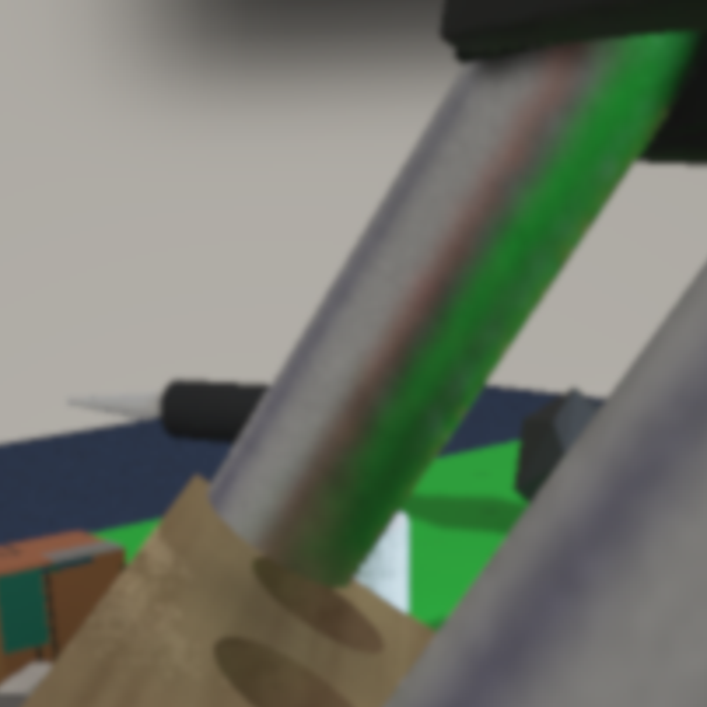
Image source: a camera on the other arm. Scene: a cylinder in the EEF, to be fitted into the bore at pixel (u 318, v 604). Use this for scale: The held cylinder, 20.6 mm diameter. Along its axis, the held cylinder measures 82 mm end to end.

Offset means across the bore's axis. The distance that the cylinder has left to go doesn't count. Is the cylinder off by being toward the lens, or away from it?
Toward the lens, 13.8 mm.
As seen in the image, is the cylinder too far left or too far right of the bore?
Too far left
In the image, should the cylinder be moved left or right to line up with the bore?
Right
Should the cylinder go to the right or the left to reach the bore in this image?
The right
